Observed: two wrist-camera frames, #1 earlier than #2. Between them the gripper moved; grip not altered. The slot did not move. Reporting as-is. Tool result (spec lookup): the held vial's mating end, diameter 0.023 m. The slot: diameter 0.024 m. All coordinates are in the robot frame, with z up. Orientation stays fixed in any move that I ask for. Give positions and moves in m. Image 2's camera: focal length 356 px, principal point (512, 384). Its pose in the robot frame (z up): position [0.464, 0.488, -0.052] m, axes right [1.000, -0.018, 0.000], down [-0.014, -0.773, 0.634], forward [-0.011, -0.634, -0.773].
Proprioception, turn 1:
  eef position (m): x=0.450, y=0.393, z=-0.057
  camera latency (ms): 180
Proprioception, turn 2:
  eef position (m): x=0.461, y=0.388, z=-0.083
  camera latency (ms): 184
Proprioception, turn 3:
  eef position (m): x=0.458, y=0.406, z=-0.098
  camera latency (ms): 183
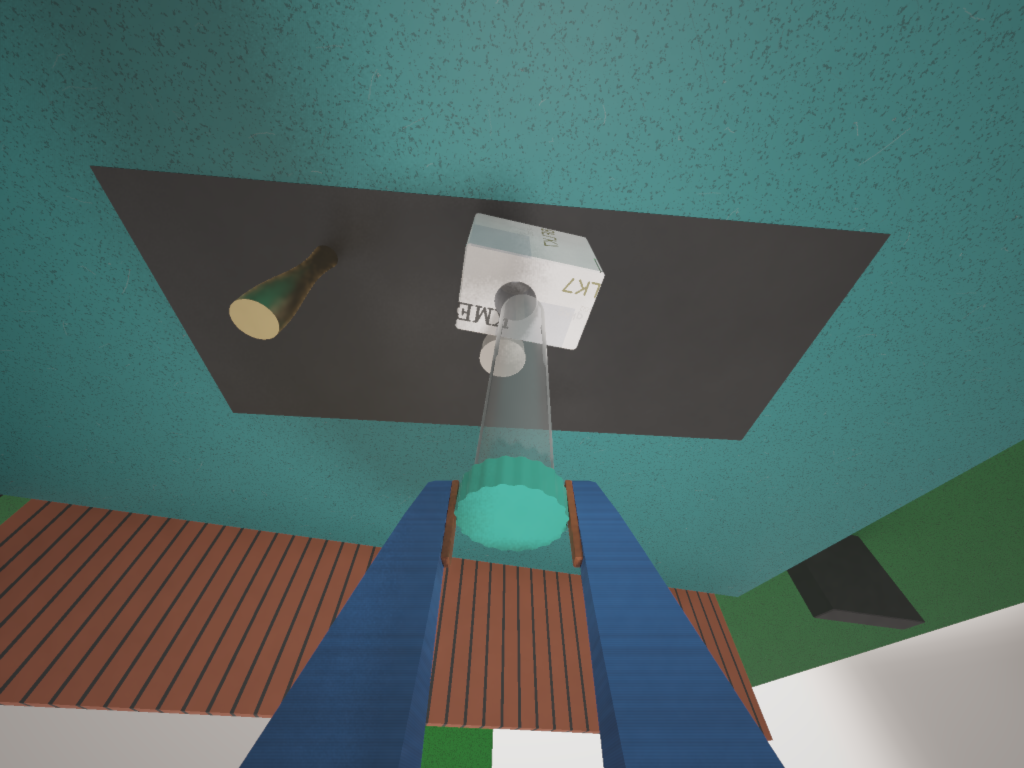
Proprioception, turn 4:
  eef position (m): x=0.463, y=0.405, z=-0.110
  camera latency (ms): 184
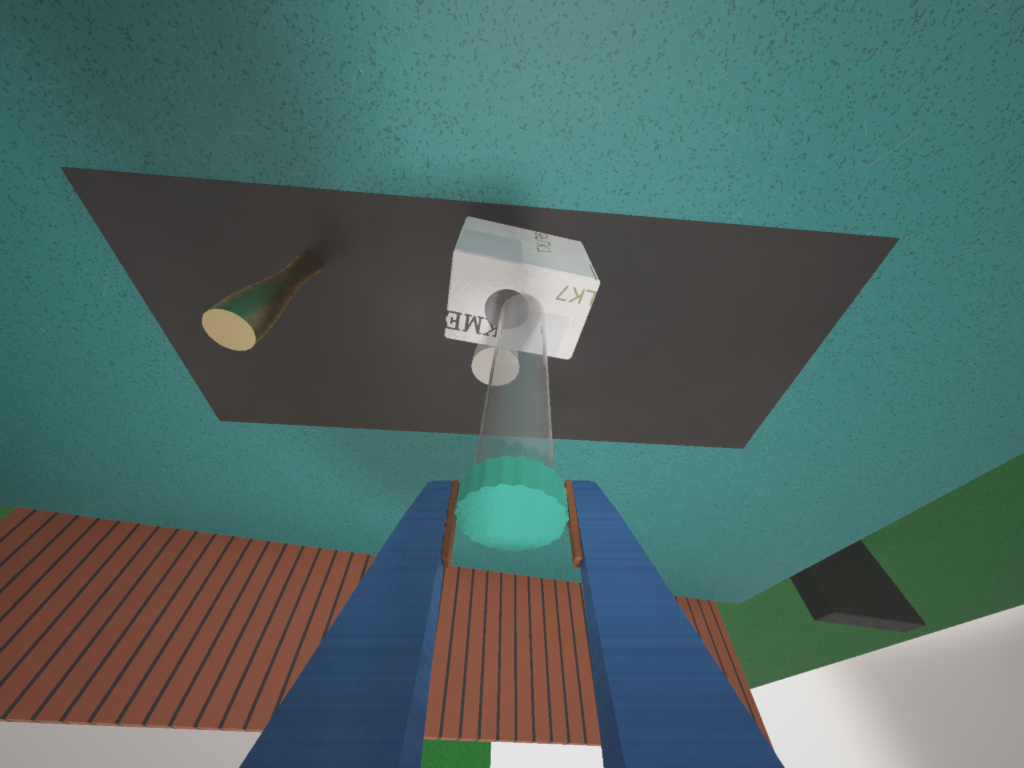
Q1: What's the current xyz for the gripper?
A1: x=0.463, y=0.405, z=-0.110
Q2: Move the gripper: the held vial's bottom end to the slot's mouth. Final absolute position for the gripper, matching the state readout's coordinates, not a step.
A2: x=0.455, y=0.405, z=-0.116
